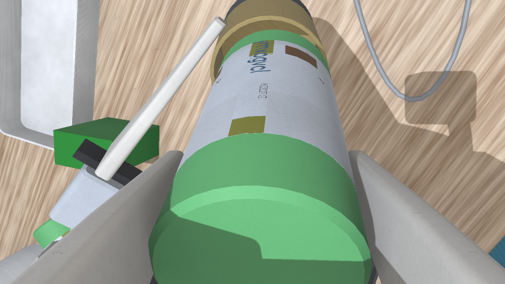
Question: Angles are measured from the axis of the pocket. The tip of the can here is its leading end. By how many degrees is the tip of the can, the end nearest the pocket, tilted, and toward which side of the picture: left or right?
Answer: 3° to the right
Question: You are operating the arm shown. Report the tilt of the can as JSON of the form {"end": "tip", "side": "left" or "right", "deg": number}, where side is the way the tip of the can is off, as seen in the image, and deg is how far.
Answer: {"end": "tip", "side": "right", "deg": 3}
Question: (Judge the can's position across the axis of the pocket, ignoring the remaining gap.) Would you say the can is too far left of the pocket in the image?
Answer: No
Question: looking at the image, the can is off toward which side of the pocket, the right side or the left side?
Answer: the right side
